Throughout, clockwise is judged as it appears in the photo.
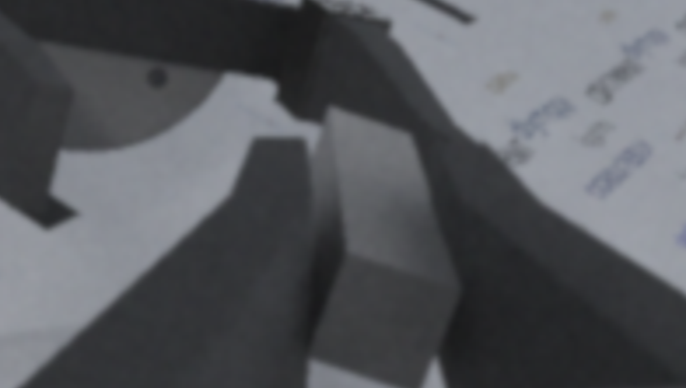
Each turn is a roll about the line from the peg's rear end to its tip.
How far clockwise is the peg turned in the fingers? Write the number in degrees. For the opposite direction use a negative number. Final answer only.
18
